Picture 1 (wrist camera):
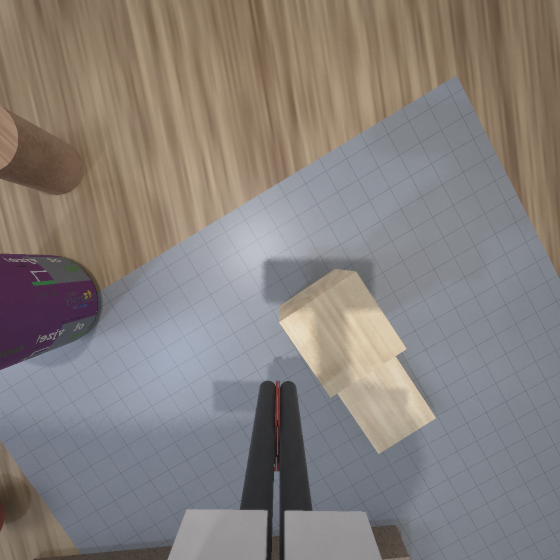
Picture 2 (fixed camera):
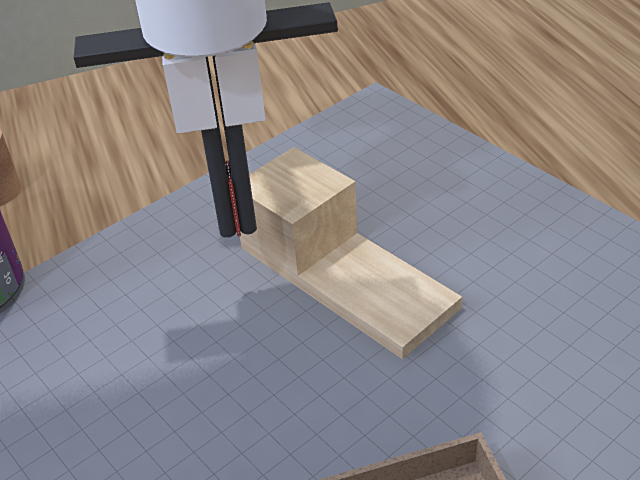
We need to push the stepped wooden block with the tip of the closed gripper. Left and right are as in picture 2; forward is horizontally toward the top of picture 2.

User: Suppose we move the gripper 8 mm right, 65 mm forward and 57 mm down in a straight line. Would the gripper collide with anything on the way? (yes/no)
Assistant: yes
